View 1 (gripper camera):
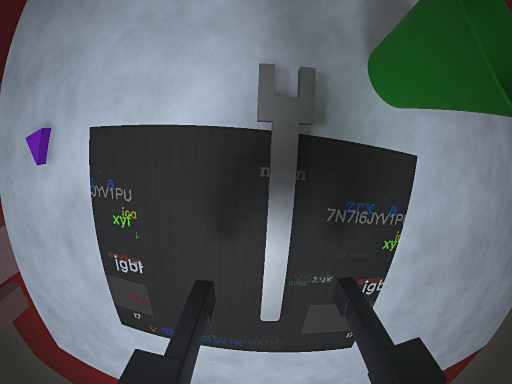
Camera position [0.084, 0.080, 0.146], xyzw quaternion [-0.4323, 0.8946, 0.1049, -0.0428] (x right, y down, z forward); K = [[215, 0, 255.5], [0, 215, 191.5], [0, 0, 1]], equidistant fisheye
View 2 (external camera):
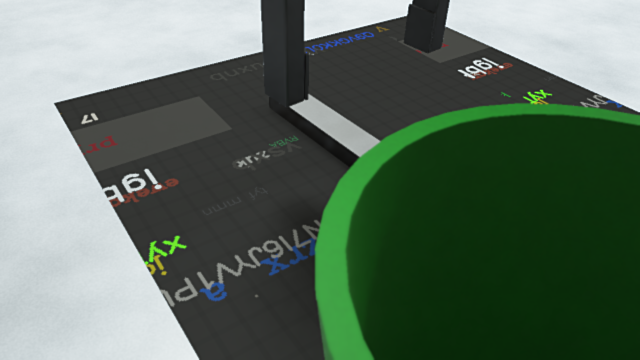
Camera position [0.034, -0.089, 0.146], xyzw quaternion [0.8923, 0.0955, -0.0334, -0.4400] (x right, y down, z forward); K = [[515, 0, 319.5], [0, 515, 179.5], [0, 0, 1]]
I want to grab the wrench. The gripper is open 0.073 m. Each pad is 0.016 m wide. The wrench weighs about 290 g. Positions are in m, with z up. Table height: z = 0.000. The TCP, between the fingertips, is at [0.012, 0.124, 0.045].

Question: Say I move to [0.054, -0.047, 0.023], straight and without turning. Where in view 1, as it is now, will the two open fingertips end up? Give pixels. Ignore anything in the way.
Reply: [383, 67] and [453, 89]

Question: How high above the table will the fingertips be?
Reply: 0.023 m

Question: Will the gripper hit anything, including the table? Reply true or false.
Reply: true
